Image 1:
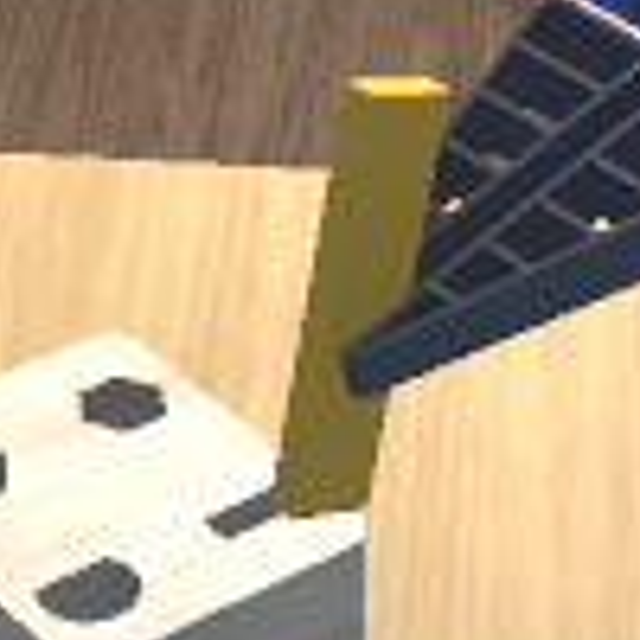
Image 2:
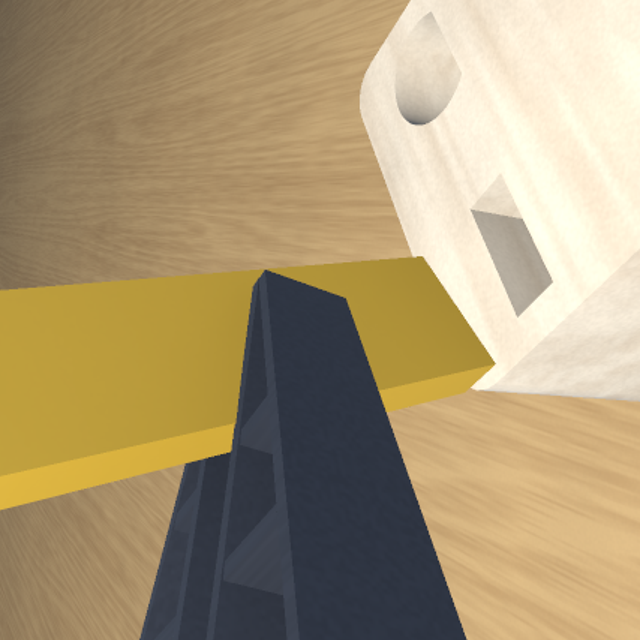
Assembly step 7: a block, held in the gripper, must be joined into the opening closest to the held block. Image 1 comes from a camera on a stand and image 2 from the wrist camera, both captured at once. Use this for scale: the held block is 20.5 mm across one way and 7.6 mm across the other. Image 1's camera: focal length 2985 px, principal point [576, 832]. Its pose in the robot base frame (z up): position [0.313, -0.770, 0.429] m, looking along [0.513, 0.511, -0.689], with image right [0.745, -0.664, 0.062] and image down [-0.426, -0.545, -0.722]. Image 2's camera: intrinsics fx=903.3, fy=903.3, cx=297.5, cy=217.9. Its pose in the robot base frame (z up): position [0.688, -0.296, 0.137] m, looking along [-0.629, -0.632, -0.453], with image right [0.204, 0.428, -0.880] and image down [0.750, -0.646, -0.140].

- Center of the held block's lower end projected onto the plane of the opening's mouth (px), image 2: [475, 325]
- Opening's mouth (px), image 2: [508, 243]
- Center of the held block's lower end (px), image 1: [318, 508]
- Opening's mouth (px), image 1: [255, 511]
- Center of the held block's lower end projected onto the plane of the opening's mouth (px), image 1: [318, 530]
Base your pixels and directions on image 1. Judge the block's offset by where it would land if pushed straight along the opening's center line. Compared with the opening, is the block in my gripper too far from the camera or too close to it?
It's too close to the camera.
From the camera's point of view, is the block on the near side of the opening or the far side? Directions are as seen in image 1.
The near side.
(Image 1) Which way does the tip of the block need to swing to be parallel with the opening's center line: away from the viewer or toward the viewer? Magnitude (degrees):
15 deg away
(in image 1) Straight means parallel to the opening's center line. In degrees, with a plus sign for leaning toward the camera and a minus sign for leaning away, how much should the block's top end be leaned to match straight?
+15°
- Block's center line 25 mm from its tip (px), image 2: [332, 341]
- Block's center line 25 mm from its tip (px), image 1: [339, 395]
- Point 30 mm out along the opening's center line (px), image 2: [340, 215]
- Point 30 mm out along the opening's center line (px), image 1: [253, 392]
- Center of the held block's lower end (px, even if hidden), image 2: [446, 322]
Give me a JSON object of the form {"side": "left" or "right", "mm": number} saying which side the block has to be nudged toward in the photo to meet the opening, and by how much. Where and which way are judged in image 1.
{"side": "left", "mm": 13}
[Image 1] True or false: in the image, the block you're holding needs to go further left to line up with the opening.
True
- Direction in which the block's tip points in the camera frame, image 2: [0.74, -0.02, 0.68]
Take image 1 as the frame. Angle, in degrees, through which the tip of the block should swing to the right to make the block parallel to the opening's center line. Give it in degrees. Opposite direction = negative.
10
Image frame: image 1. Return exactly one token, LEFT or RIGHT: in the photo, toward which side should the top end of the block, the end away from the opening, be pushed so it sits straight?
LEFT
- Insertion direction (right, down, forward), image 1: [-0.06, 0.72, 0.69]
